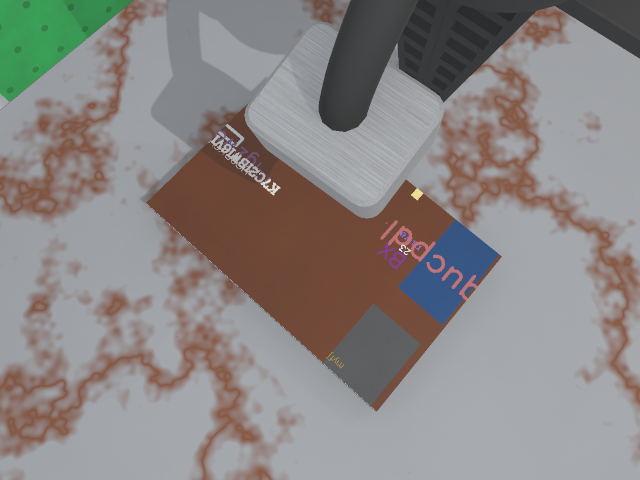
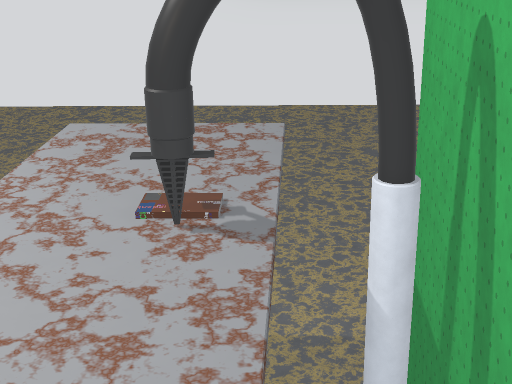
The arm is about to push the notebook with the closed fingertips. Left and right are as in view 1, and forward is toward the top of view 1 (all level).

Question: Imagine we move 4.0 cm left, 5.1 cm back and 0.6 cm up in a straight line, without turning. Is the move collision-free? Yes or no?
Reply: No
